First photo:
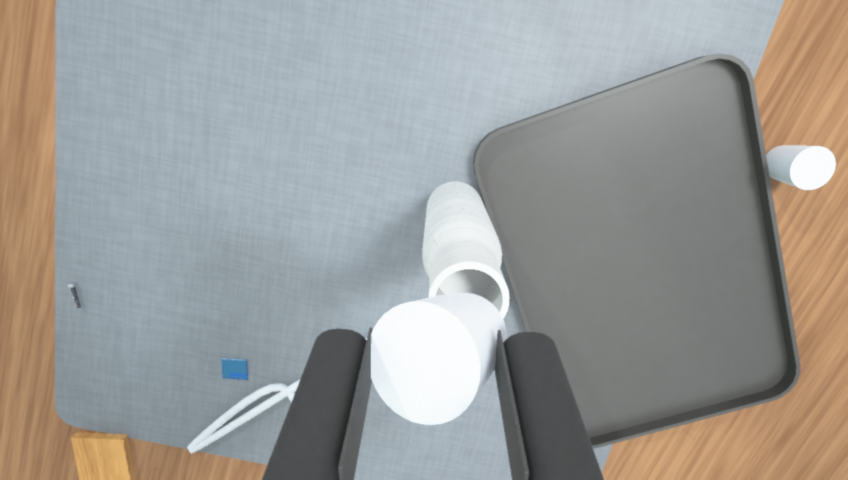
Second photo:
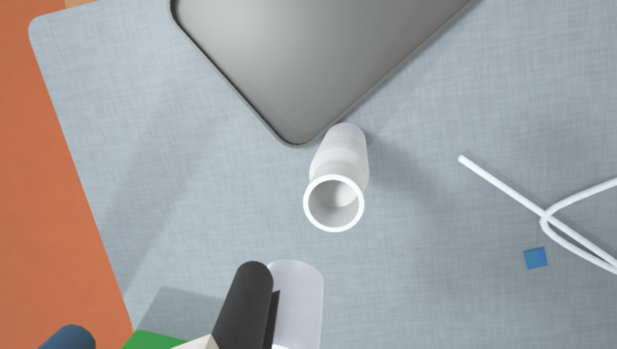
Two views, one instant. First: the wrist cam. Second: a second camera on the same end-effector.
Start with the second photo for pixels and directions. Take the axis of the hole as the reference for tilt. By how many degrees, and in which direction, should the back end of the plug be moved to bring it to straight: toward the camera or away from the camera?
26.1°, toward the camera
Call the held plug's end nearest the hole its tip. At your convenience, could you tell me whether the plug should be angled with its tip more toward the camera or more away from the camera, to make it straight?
Away
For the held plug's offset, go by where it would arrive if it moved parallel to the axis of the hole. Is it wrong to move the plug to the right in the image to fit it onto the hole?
No
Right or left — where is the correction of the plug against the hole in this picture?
Right
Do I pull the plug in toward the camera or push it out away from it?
Pull it in toward the camera, 9.6 mm.
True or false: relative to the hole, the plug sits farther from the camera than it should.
True
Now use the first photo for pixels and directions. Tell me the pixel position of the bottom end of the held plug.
[467, 333]
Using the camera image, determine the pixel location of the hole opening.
[468, 300]
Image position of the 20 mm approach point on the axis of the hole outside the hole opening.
[473, 327]
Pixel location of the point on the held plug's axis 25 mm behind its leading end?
[423, 361]
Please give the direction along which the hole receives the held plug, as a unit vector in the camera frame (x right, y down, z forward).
[0.03, -0.28, 0.96]
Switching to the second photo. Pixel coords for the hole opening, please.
[333, 204]
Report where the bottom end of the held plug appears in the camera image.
[294, 276]
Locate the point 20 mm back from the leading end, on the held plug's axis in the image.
[280, 339]
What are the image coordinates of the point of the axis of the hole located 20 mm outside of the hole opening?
[329, 222]
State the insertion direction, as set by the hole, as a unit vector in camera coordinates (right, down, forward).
[0.13, -0.27, 0.95]
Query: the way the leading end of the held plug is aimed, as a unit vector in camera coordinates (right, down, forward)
[0.17, -0.67, 0.73]
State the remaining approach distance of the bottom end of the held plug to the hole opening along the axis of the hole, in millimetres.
46.5 mm
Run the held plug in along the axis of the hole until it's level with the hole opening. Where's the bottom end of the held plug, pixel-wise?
[312, 219]
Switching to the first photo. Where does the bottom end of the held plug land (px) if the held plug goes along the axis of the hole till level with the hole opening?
[458, 267]
